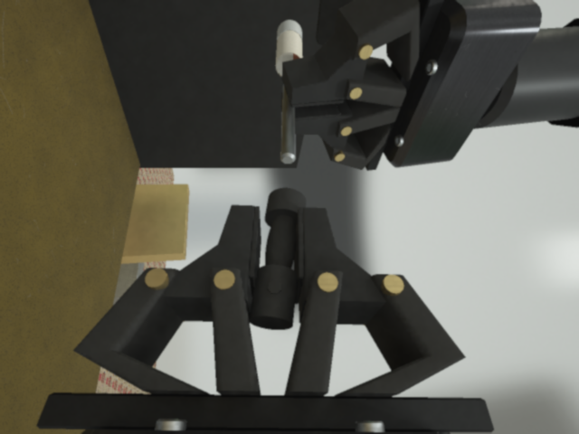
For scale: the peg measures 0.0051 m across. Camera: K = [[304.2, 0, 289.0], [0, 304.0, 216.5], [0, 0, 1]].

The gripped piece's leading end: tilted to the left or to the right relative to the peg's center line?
right
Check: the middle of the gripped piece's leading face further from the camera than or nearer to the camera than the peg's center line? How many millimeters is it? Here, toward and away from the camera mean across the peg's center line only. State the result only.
2.6 mm further
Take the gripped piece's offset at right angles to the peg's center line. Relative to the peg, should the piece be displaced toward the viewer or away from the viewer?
Toward the viewer
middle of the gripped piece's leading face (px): (287, 199)
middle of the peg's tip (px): (287, 160)
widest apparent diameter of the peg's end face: 10 px
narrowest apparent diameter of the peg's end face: 7 px
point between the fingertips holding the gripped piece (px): (278, 225)
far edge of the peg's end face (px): (287, 163)
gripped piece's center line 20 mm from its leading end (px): (279, 255)
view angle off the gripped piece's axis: 51°
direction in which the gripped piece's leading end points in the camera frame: [0.10, -0.81, 0.58]
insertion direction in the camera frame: [0.01, -0.82, 0.57]
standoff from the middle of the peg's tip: 15.1 mm
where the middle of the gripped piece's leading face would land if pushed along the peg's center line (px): (287, 165)
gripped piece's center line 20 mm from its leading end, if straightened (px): (286, 255)
